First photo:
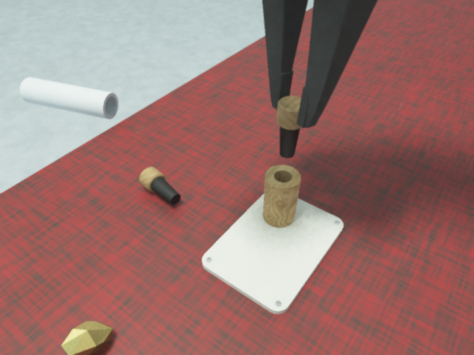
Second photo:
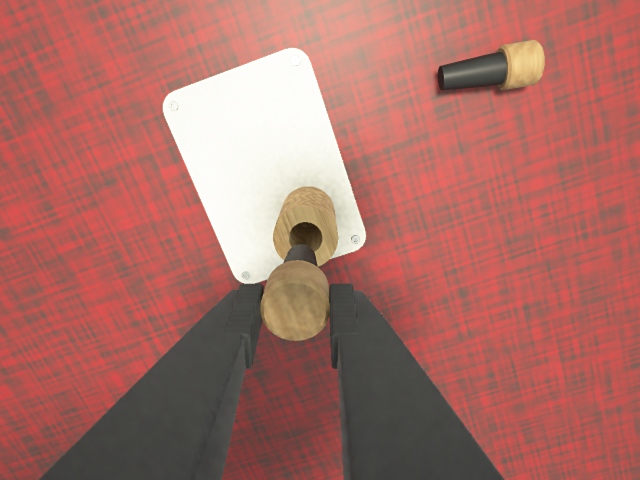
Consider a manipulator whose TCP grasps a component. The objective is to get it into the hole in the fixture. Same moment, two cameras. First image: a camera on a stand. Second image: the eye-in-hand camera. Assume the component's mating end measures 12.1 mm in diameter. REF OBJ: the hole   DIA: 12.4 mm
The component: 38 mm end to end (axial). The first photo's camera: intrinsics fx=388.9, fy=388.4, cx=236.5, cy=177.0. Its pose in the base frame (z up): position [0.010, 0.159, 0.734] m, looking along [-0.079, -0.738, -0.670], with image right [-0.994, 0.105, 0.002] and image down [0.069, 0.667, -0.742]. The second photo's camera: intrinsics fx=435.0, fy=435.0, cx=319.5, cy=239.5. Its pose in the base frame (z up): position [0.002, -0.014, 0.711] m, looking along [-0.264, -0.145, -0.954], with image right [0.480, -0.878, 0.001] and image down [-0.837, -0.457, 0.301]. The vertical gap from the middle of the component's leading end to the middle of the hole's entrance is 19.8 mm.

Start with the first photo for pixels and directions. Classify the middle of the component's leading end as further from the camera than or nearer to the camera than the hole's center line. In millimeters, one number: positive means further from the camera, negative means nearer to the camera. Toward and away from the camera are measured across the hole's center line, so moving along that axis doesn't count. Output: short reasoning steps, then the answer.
The first photo: tip at (287, 153), hole at (283, 176)
The second photo: tip at (301, 258), hole at (305, 238)
Let g be the gap along the axis, d the offset away from the first photo's camera, and s the offset to the right in the first photo
s ≈ 1.0 mm
In the first photo it looks 14.7 mm out along the axis: 0.75 g + 0.66 d = 14.7
In the second photo it looks -0.8 mm across the axis (right is positive): 0.79 d - 0.61 s = -0.8
Solving: g = 19.8 mm, d = -0.2 mm
Final answer: -0.2
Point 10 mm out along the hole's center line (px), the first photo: (284, 165)
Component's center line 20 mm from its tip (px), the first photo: (289, 127)
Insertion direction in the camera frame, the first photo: [0.00, 0.74, 0.67]
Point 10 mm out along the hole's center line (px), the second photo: (304, 246)
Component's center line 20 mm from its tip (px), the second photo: (298, 282)
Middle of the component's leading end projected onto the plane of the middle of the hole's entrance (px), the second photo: (303, 239)
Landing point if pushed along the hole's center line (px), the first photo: (284, 176)
